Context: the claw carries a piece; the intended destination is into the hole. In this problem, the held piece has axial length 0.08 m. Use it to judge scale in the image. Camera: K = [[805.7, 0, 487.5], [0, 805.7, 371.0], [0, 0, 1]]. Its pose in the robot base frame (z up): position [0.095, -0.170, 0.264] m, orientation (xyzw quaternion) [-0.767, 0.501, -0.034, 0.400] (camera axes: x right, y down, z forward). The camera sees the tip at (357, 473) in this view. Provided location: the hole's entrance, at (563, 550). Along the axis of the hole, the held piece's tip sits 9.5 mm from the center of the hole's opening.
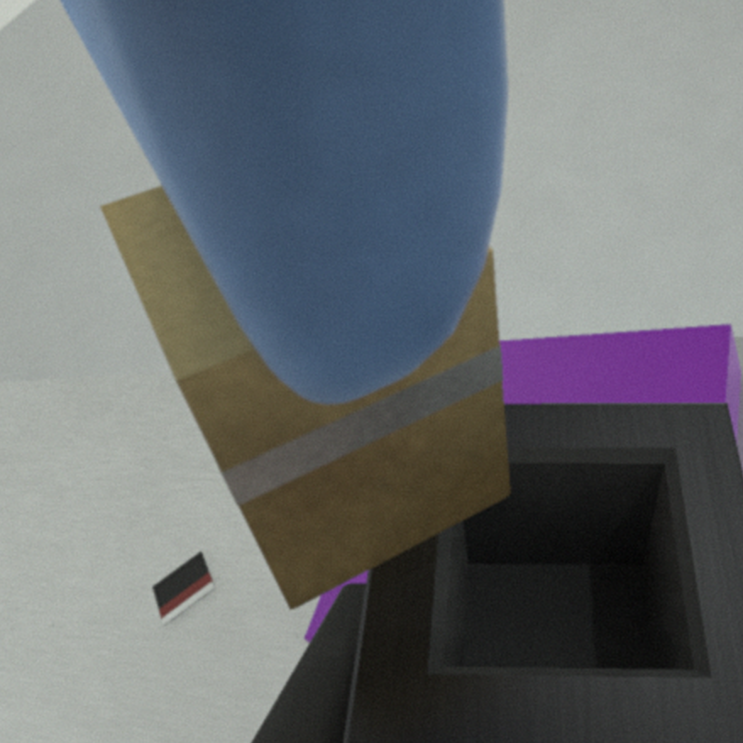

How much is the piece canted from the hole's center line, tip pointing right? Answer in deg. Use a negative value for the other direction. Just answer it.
+1
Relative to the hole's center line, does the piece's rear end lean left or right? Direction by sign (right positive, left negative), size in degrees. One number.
-1
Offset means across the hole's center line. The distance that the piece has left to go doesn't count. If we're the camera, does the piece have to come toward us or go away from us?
toward us
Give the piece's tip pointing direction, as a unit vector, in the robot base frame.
[-0.16, 0.24, -0.96]
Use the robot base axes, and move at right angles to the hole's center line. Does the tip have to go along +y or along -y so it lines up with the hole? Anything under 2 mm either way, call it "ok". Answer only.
-y
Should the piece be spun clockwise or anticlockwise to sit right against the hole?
clockwise
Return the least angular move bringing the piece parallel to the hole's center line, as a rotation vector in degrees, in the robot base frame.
[2, -1, 0]
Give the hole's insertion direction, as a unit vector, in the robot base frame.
[-0.14, 0.28, -0.95]
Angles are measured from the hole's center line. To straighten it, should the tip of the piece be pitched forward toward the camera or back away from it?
The tip should be pitched back away from the camera.
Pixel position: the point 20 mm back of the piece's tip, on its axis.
(296, 266)
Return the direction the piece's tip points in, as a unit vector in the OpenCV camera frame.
[0.06, 0.69, 0.72]
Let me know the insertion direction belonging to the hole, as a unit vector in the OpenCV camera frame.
[0.04, 0.67, 0.74]
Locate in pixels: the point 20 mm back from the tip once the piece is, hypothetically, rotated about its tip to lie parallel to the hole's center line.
(302, 272)
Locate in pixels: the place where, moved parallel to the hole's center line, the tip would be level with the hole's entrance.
(375, 537)
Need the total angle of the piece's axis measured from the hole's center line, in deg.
2
